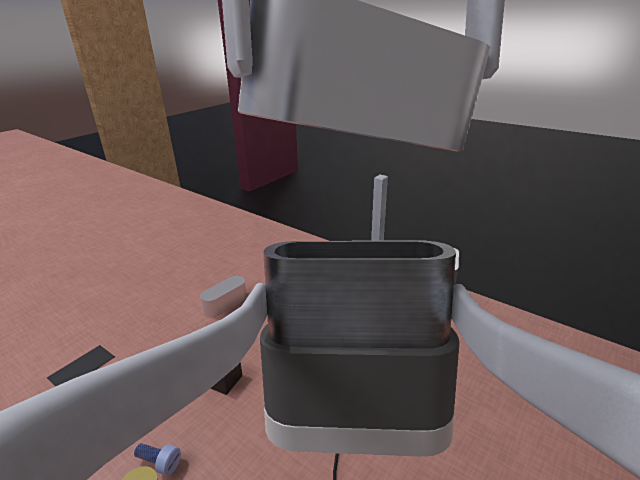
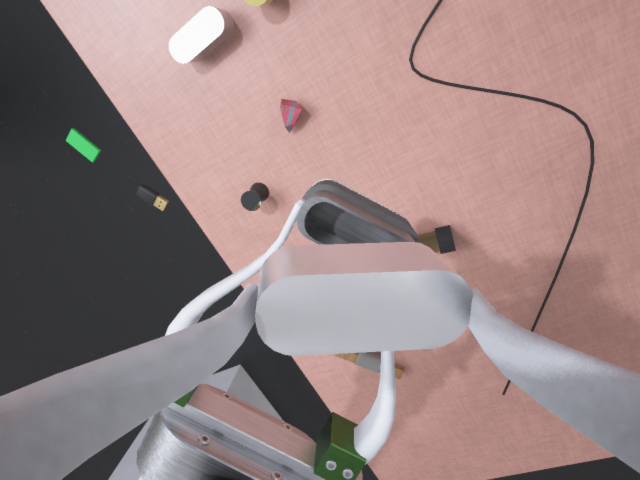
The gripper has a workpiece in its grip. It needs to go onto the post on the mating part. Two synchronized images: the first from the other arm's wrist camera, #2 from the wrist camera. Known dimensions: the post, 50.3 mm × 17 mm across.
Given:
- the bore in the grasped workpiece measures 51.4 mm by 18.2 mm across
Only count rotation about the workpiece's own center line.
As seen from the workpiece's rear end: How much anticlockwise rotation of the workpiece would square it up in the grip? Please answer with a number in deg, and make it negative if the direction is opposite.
0.5
